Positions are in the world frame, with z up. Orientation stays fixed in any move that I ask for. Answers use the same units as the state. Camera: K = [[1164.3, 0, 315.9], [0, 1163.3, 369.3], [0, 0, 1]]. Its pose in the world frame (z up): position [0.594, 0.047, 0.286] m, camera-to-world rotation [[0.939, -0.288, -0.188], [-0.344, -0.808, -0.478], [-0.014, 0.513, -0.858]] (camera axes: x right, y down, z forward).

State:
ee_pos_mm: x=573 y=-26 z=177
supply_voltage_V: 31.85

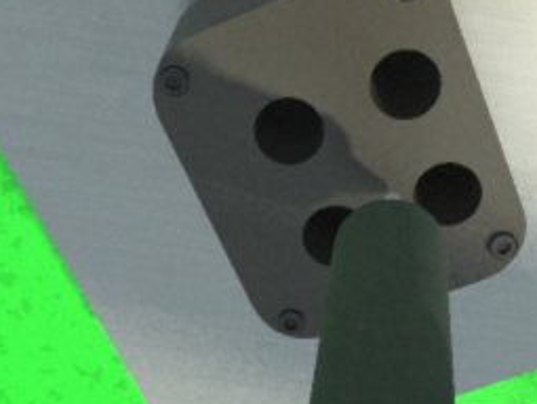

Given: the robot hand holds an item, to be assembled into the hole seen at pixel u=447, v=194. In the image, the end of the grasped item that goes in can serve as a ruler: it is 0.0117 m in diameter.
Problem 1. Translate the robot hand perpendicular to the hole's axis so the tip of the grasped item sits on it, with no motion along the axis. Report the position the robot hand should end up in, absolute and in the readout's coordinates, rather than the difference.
x=582 y=-30 z=177
